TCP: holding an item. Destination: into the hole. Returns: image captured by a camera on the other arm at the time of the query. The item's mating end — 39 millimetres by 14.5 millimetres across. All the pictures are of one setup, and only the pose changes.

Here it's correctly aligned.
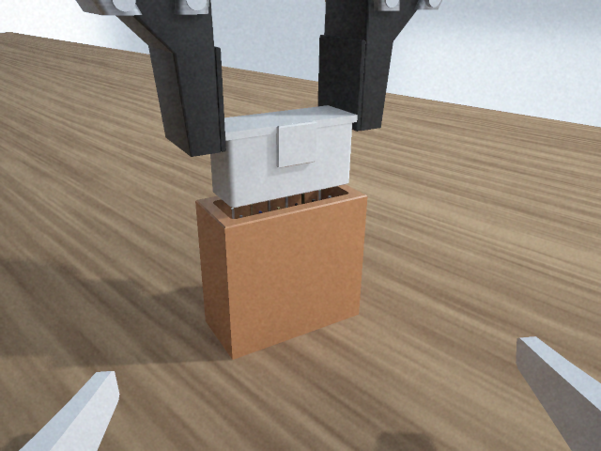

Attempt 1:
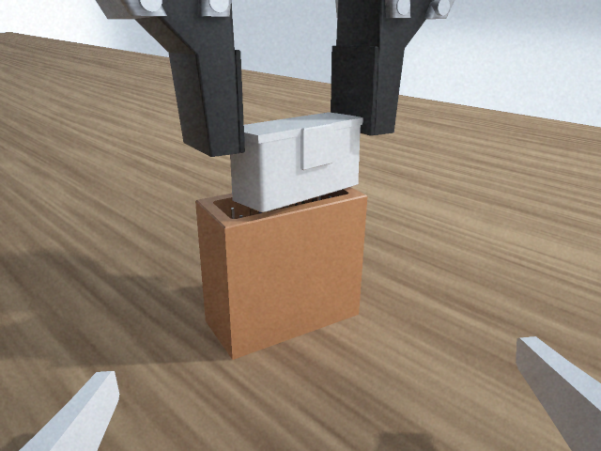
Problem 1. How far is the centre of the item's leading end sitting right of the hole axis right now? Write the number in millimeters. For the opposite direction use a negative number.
+5
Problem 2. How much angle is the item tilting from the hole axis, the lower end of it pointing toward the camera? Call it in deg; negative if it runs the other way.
+4
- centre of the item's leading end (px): [298, 192]
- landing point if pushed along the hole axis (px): [298, 196]

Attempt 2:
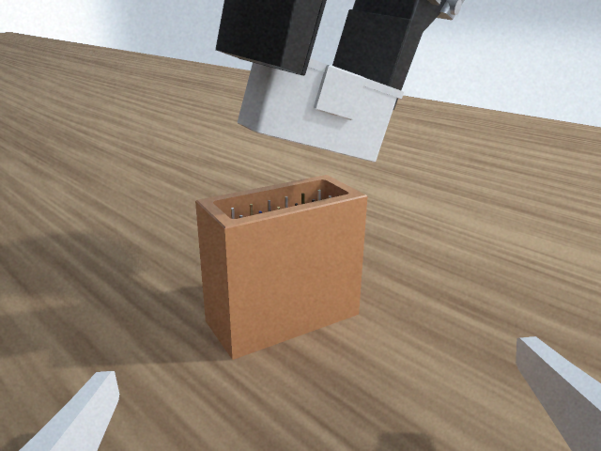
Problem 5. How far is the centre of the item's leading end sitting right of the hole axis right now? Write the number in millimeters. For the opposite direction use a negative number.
+7
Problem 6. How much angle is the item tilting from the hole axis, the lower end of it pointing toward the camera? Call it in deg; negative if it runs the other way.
+11
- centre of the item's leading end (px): [308, 143]
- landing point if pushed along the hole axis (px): [307, 201]
